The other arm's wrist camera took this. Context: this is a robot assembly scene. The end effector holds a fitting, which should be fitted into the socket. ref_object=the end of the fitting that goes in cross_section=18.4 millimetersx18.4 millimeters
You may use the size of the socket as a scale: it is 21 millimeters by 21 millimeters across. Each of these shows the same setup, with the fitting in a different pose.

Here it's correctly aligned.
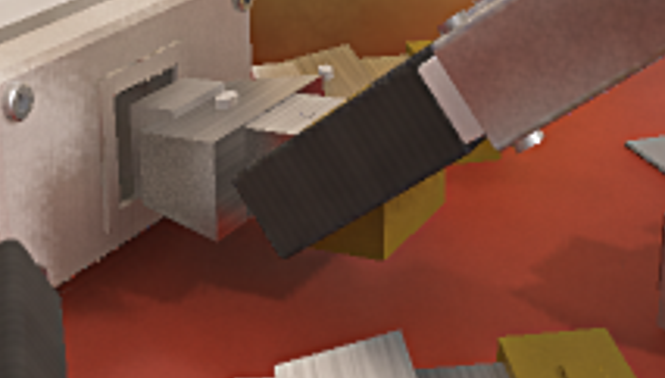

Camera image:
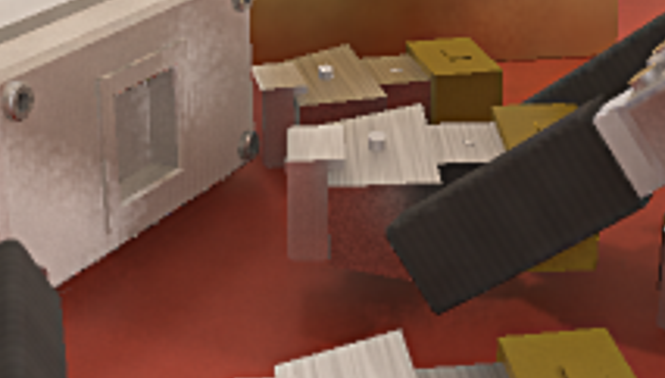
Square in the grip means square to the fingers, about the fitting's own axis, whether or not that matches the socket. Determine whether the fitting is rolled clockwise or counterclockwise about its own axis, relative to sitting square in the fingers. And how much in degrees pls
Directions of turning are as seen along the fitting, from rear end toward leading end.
2° clockwise
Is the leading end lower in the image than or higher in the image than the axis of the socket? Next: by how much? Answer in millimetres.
6.4 mm lower
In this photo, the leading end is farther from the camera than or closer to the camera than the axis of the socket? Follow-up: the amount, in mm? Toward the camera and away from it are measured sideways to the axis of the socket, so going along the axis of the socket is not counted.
4.2 mm closer
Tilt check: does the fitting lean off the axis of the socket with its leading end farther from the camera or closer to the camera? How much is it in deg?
25° closer
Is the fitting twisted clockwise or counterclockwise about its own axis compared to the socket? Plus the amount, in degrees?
1° clockwise
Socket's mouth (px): (150, 134)

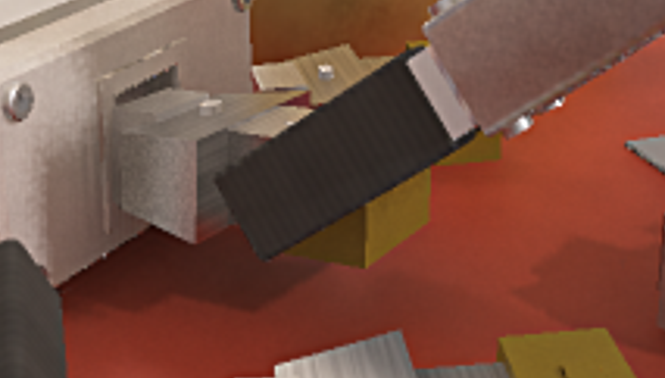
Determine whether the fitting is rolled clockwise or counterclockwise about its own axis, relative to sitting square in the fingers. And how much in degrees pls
0°
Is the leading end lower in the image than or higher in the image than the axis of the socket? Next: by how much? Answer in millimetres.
2.2 mm lower
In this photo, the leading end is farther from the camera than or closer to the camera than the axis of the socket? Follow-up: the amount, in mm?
5.2 mm closer
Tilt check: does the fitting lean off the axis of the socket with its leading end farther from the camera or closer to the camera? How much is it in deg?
0°
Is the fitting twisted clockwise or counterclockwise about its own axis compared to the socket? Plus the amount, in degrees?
5° clockwise
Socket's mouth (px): (150, 134)
